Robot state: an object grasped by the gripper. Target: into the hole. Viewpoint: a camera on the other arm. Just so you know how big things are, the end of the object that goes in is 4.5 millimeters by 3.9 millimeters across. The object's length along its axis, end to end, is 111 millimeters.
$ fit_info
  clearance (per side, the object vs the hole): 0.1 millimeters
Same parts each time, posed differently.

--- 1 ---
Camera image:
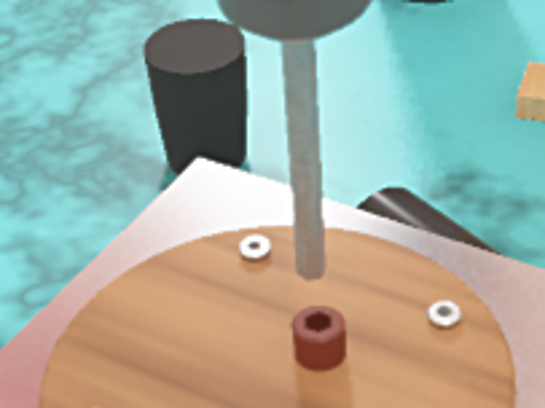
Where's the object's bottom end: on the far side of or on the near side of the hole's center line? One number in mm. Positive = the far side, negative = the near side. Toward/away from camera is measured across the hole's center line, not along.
0.9
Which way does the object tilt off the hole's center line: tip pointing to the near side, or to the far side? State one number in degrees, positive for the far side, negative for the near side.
8
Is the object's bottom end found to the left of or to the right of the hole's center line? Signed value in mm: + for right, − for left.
-0.5
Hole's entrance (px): (318, 321)

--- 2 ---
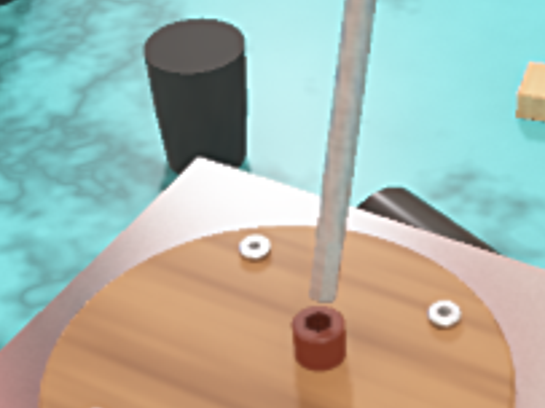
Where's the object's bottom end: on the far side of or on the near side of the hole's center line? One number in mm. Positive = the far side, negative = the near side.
1.7
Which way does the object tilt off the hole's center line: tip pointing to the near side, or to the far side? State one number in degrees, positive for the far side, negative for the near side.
-16
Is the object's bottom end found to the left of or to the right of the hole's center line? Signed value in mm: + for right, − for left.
0.9
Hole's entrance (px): (318, 321)

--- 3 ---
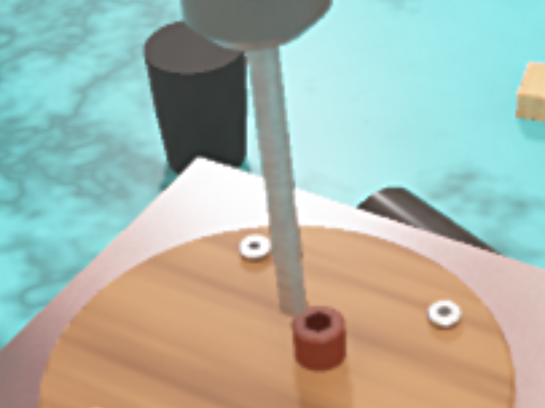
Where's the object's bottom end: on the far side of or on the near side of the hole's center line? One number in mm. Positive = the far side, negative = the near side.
0.0
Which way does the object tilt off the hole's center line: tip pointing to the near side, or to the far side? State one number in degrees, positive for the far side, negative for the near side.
-1
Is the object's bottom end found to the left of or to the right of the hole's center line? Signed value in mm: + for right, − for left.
-3.5
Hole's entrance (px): (318, 321)

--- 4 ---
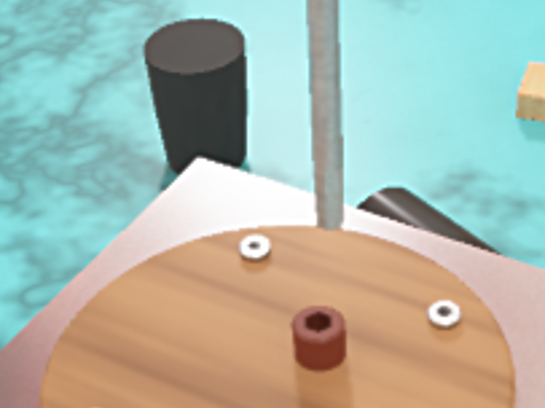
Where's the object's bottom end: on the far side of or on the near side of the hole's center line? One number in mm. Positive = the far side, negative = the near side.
3.2
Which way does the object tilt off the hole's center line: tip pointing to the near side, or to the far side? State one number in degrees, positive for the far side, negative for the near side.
-9
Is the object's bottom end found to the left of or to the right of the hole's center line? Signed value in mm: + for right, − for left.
2.6
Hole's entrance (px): (318, 321)

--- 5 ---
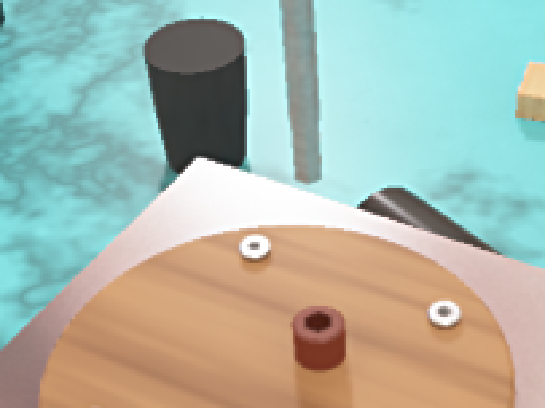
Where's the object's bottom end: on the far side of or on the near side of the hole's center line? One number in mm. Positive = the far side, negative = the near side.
0.0
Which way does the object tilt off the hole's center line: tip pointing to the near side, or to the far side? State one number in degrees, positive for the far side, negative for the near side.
0
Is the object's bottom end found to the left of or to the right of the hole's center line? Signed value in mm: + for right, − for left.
0.0
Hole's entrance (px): (318, 321)

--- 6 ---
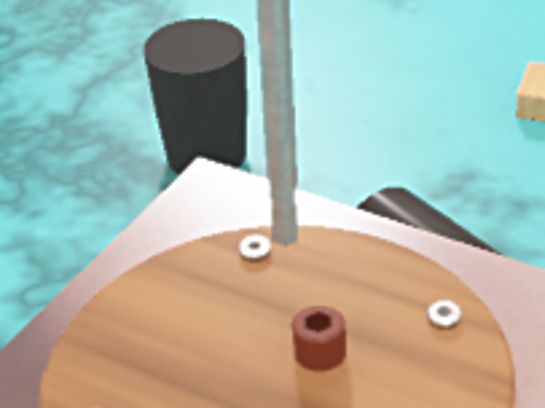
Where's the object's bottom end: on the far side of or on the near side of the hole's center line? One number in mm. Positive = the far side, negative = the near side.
2.9
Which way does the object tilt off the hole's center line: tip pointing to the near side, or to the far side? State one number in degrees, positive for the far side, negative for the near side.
-4
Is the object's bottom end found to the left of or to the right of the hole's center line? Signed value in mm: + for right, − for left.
-4.0
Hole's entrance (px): (318, 321)

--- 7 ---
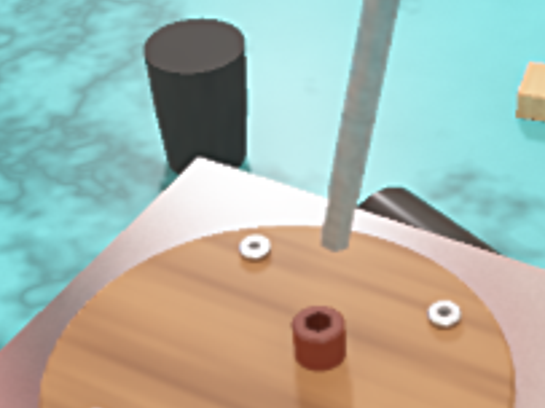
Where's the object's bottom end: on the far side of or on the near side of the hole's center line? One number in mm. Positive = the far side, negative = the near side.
-4.5
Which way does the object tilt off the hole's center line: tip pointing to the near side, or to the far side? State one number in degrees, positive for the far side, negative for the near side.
7
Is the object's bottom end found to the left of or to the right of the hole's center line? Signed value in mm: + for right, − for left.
3.0
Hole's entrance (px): (318, 321)

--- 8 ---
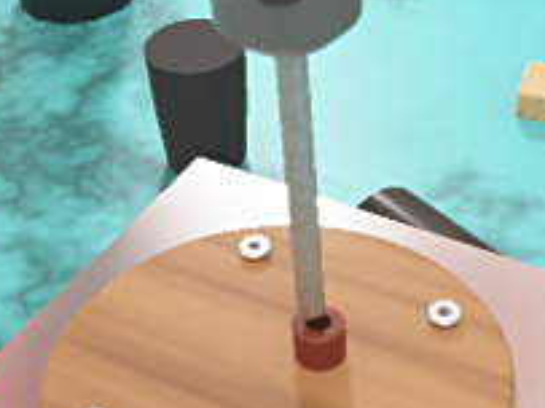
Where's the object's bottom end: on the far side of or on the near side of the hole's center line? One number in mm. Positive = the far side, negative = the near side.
0.6
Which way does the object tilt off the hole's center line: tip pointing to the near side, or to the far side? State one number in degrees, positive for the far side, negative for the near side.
0
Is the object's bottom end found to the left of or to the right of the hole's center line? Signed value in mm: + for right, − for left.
-0.9
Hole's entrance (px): (318, 321)
